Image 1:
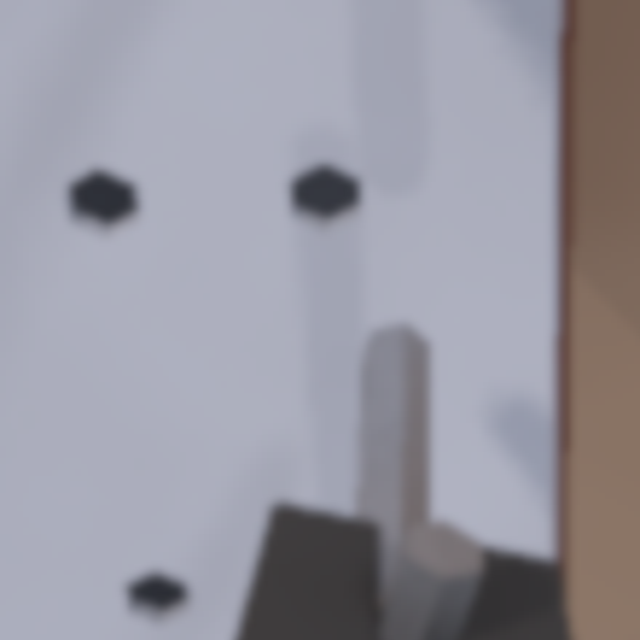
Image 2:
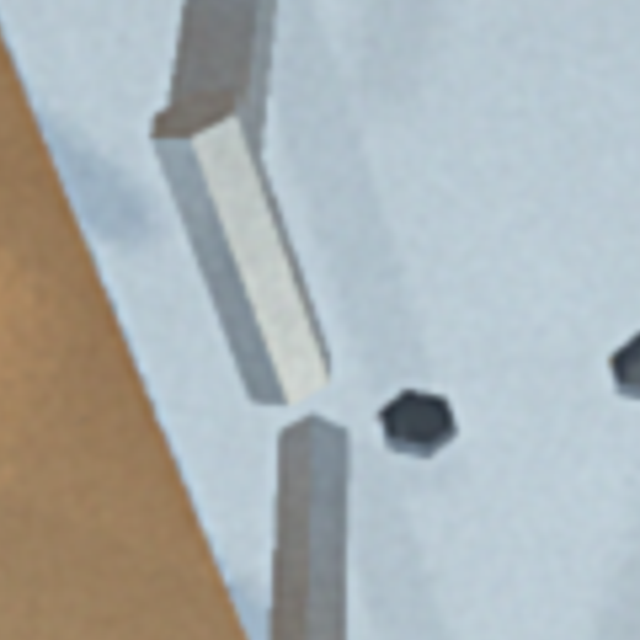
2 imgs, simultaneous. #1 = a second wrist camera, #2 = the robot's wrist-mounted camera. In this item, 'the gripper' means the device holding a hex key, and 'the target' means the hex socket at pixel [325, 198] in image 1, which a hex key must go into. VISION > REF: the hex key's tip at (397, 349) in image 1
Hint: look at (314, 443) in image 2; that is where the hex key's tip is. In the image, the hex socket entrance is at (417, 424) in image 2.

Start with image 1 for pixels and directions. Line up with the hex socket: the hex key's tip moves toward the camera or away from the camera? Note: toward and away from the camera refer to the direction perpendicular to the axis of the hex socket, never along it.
Toward
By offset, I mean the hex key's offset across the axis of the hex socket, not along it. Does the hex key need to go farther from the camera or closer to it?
Closer to the camera, by 6.1 mm.
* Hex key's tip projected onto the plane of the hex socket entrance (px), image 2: (318, 363)
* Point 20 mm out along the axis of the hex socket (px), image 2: (416, 598)
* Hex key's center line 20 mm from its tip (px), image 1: (391, 524)
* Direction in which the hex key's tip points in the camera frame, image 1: [0.00, -0.68, 0.73]
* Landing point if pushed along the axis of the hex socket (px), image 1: (397, 272)
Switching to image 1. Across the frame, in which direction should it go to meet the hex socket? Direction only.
left
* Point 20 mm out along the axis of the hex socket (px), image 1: (317, 360)
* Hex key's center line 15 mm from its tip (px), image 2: (310, 583)
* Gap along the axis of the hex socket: 0.98 cm
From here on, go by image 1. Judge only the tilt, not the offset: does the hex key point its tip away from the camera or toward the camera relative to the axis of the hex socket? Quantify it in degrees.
0.9 degrees away
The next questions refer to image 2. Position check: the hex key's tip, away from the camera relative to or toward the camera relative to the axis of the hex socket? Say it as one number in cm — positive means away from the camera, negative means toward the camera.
-0.46
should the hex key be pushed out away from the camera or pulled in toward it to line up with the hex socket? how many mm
pushed out away from the camera, 4.6 mm
